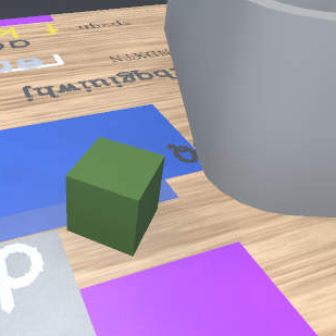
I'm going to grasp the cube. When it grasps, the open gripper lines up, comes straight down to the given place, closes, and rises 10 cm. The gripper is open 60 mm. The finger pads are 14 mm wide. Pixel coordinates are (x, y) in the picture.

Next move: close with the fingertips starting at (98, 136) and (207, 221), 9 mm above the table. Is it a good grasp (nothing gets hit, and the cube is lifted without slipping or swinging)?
No.
